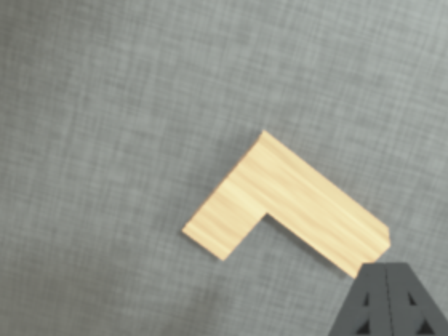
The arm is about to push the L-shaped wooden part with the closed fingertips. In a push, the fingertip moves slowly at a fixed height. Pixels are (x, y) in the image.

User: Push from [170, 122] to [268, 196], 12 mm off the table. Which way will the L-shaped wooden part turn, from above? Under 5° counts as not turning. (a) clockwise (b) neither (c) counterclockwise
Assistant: b
